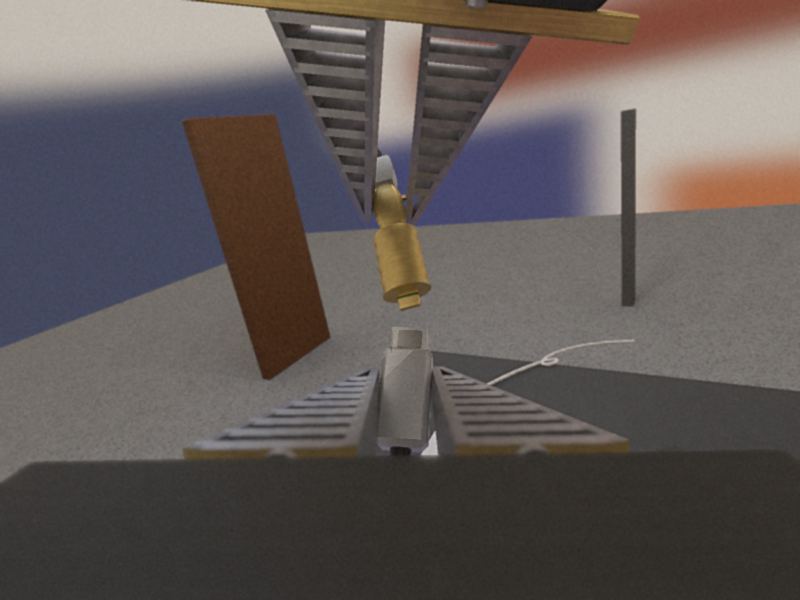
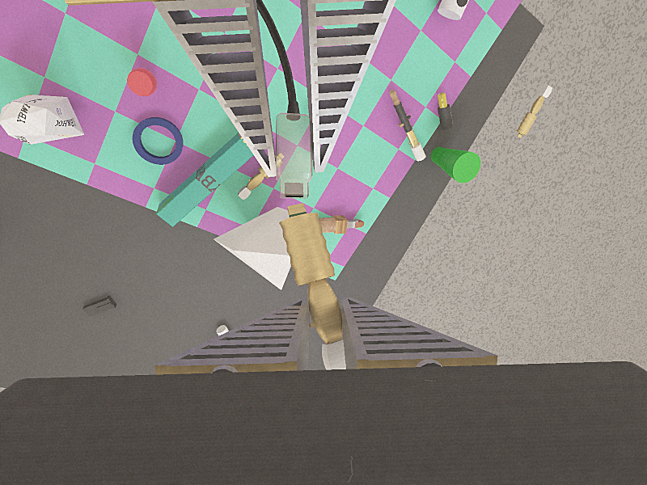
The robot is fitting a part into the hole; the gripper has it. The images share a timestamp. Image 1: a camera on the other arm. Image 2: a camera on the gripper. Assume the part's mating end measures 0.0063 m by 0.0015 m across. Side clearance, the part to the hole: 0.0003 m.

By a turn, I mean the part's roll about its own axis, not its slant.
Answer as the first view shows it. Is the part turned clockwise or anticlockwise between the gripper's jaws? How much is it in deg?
15° anticlockwise
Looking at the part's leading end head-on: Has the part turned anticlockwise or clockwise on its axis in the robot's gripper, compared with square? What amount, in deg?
15° anticlockwise
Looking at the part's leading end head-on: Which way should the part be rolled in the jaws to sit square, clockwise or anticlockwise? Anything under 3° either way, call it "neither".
Clockwise
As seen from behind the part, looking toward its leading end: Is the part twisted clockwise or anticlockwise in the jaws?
Clockwise
